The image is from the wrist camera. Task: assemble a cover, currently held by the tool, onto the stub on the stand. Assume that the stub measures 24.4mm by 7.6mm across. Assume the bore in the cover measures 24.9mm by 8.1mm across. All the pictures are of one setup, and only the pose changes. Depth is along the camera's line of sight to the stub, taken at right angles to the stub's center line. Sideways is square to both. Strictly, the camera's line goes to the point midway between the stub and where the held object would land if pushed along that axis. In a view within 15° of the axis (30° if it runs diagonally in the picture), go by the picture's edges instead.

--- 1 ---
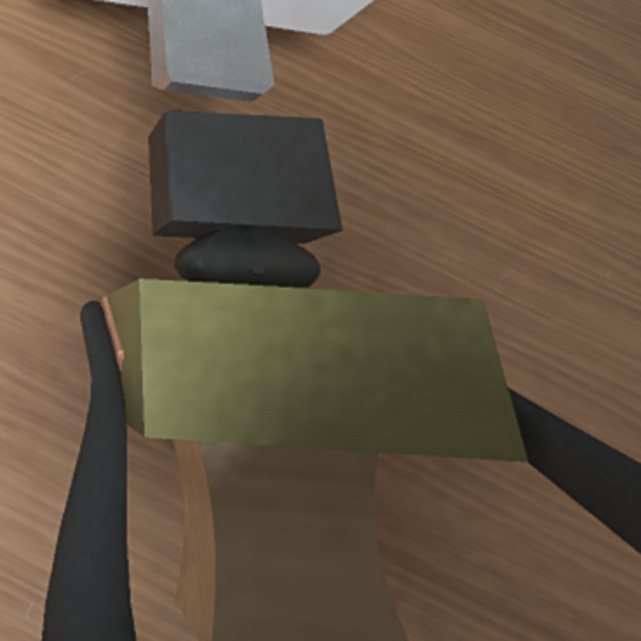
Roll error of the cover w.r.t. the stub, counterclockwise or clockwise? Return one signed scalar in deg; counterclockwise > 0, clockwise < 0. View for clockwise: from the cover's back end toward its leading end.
10
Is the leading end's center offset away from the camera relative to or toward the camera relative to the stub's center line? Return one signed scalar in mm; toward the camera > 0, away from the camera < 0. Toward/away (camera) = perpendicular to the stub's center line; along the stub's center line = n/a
-6.5

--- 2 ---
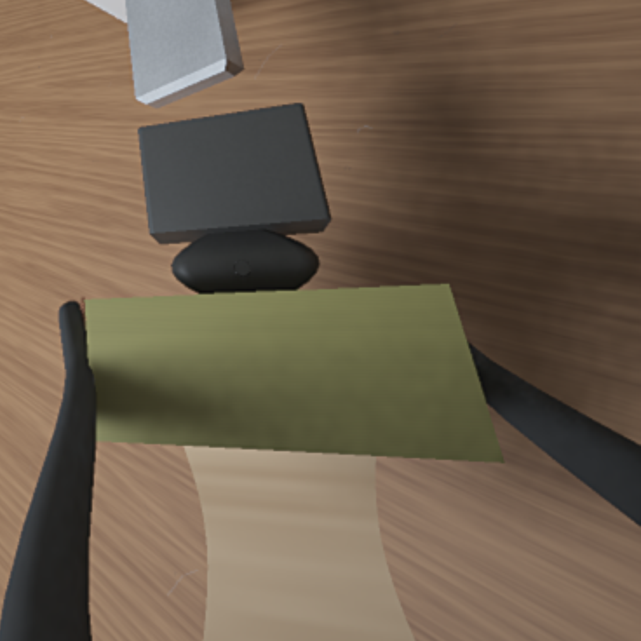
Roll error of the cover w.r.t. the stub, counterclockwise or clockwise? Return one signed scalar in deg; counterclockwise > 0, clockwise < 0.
-28
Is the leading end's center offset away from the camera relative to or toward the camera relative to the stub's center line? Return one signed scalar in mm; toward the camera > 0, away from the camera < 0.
0.8

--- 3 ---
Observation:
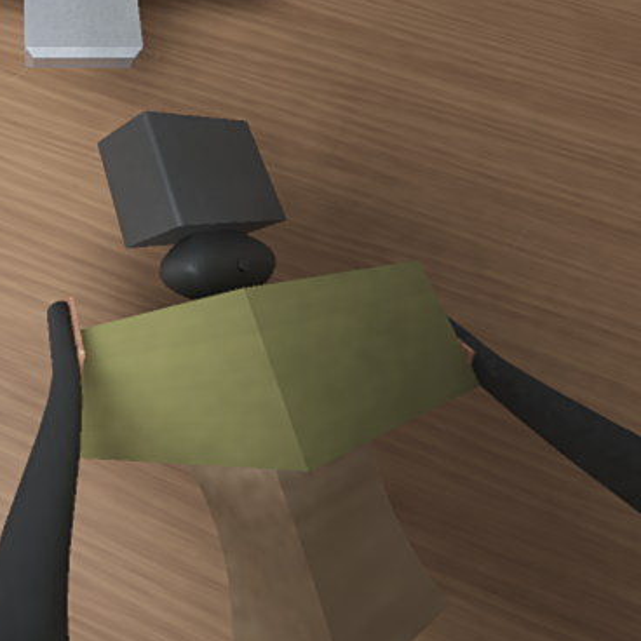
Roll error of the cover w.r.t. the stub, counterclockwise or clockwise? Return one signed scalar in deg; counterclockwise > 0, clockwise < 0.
-30
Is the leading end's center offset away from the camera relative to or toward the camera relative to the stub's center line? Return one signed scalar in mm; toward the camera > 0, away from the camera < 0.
-15.3
